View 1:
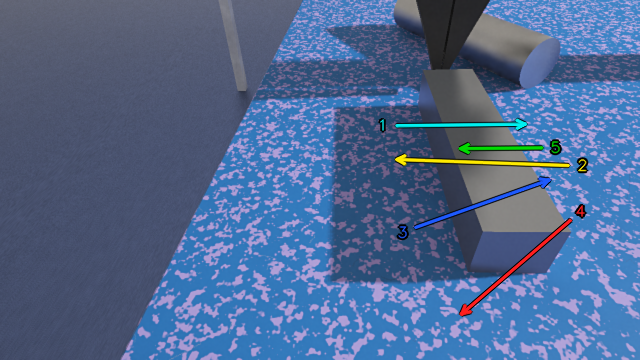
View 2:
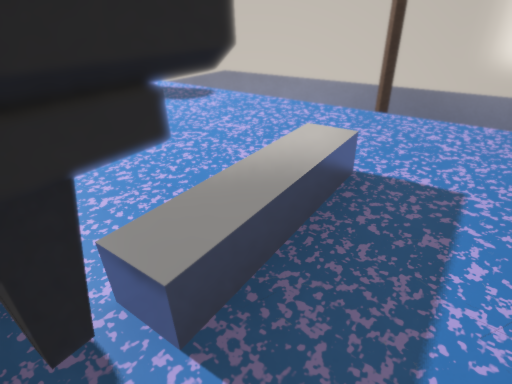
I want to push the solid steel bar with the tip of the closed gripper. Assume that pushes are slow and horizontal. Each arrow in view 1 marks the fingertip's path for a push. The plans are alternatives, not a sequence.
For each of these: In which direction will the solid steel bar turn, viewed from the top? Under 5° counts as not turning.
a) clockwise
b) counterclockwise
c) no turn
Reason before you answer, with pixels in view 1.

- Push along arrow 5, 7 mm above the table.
Center of mass: [470, 148]
Path: [541, 147] to [460, 148]
Looking along the push, its line passes 11 mm right of the center of mass.
Pushing on the right turns it counterclockwise.
Answer: b

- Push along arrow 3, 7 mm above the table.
Center of mass: [470, 148]
Path: [415, 227] to [548, 180]
Looking along the push, its line passes 35 mm right of the center of mass.
Pushing on the right turns it counterclockwise.
Answer: b
